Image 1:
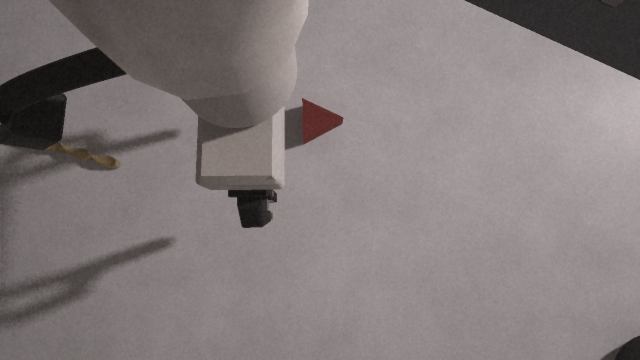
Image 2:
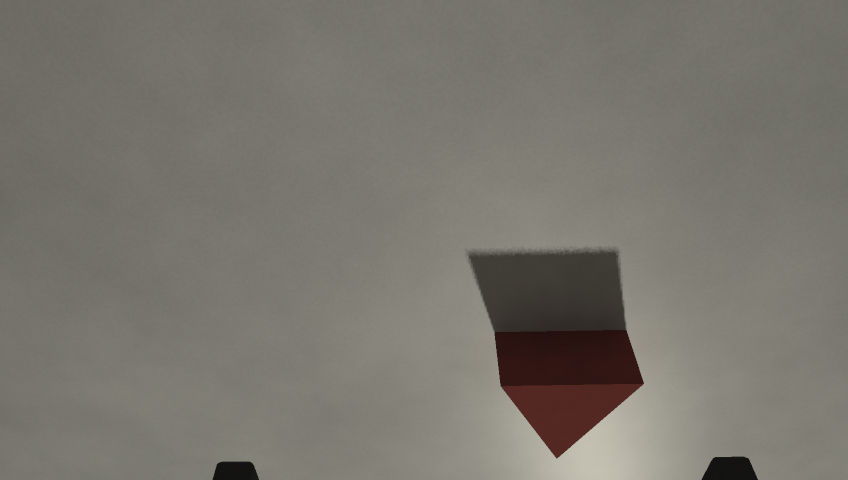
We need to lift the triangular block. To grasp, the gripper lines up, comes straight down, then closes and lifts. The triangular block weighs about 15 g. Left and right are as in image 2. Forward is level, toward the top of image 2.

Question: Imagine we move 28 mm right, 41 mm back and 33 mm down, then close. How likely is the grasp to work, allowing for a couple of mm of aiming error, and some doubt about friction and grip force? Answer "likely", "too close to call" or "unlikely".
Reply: unlikely

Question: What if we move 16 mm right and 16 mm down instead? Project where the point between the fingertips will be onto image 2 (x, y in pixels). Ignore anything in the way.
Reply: (545, 409)

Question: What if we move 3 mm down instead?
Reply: (479, 461)

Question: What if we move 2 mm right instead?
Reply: (491, 474)
